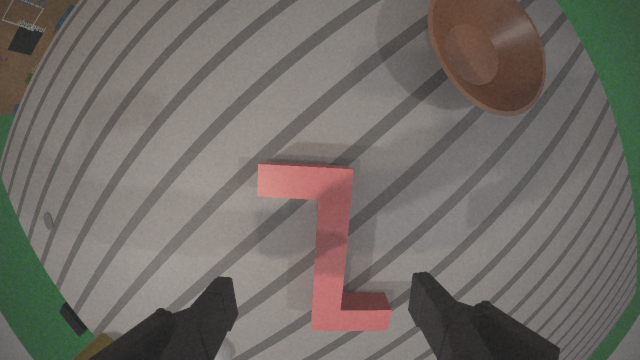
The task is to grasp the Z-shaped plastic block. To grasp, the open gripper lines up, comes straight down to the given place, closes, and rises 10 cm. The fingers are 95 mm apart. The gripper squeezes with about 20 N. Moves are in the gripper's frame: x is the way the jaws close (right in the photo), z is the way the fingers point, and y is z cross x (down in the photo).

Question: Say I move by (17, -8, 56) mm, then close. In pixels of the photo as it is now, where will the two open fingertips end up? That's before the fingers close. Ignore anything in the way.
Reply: (279, 247) and (409, 242)

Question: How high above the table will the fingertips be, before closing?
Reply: 7 mm

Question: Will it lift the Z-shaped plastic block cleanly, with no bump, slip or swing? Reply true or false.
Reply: true
